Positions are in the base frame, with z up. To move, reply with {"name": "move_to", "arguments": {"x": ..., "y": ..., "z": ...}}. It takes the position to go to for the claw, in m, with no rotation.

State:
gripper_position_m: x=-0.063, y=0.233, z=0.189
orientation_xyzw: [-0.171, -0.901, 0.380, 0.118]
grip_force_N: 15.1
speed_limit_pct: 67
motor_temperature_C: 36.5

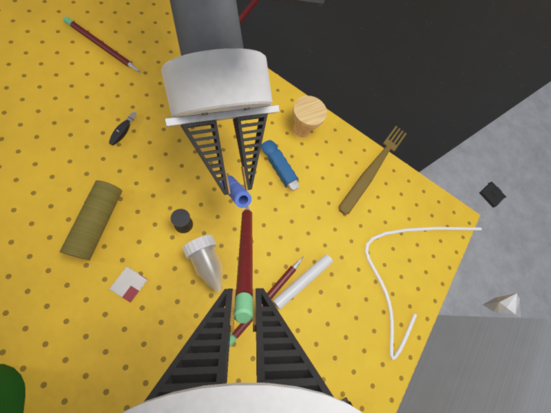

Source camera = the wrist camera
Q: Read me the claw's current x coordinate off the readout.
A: -0.063
